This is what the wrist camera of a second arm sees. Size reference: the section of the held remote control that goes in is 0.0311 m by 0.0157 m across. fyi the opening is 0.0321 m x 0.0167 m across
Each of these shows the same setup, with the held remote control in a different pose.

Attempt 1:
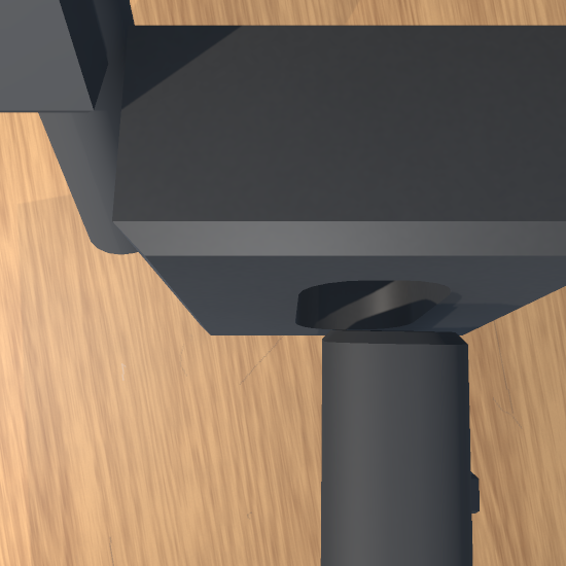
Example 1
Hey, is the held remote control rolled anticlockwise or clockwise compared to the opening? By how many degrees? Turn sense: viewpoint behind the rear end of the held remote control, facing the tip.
Anticlockwise, 3°
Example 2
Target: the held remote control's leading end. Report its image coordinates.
(384,330)
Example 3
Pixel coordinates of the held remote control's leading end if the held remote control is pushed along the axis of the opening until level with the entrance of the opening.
(384,312)

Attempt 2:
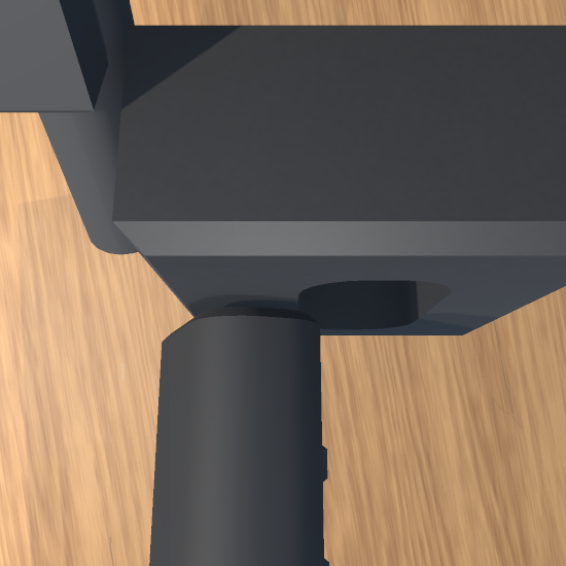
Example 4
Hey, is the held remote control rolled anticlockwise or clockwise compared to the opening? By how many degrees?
Clockwise, 22°
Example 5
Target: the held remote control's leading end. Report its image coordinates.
(233,326)
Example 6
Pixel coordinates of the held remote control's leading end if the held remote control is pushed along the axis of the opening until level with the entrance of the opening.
(233,317)

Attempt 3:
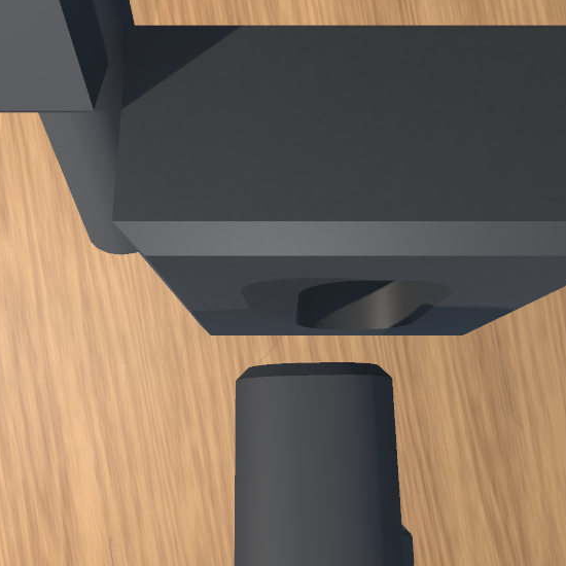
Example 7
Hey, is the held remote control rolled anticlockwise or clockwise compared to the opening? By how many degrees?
Anticlockwise, 3°
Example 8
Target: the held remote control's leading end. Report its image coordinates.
(313,374)
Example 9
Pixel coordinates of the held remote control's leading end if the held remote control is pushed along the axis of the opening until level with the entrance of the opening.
(312,304)

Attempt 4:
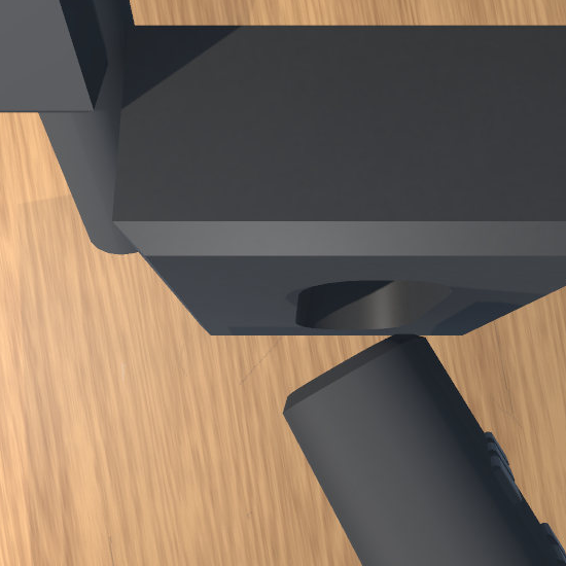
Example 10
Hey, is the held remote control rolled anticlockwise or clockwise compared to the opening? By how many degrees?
Anticlockwise, 19°
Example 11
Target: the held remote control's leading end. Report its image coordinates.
(357,361)
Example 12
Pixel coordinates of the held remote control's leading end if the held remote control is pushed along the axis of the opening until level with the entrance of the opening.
(355,306)

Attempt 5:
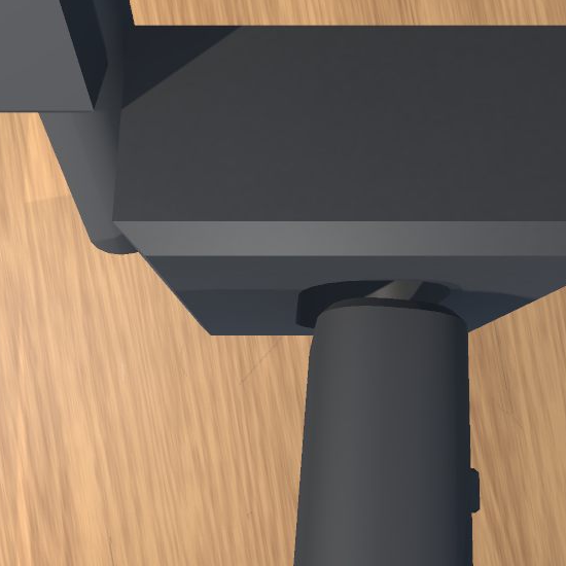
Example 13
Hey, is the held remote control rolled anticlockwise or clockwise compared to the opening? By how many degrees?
0°
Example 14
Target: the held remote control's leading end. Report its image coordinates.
(377,332)
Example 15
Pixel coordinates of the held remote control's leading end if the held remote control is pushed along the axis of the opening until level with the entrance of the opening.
(376,307)
